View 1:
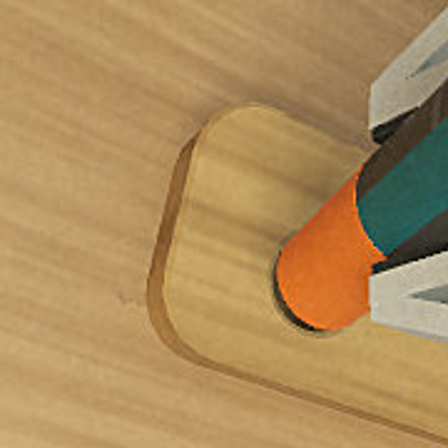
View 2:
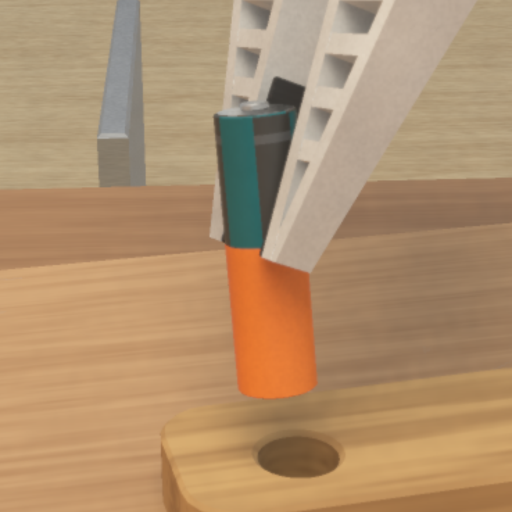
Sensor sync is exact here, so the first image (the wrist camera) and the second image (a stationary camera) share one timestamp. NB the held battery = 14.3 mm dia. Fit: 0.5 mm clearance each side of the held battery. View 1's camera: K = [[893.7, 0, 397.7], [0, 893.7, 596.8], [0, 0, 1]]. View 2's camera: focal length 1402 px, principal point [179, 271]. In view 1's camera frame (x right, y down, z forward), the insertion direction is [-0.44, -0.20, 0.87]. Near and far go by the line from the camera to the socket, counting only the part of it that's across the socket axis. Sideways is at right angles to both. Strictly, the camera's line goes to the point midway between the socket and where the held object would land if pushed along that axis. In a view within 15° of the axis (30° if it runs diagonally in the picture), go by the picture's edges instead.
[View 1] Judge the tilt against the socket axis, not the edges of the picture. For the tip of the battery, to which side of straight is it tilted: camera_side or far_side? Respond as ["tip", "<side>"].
["tip", "camera_side"]
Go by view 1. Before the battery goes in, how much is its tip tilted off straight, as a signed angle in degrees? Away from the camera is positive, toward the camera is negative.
-5°
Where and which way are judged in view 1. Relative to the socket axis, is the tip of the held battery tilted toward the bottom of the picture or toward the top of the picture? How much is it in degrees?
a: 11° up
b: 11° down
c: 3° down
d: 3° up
b
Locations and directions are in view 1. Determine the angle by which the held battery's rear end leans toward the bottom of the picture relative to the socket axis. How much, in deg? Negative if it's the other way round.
-11
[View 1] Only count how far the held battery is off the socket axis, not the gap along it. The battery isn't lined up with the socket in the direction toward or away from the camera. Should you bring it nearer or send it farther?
Farther
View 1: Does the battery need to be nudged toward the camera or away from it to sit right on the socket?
Away from it
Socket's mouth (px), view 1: [319, 282]
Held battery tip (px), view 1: [323, 280]
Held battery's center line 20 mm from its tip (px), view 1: [384, 230]
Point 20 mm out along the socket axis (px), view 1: [369, 267]
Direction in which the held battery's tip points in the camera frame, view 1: [-0.45, 0.00, 0.89]
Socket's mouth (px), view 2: [298, 453]
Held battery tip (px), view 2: [277, 387]
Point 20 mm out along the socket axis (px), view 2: [299, 358]
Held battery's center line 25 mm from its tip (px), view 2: [266, 251]
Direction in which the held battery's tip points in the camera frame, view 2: [0.10, 0.97, 0.23]
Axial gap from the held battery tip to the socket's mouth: 16.5 mm
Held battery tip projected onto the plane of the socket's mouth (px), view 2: [277, 465]
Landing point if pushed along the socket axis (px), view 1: [285, 292]
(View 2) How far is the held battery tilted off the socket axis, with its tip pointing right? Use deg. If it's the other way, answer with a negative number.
5
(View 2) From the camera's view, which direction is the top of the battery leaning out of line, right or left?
Left
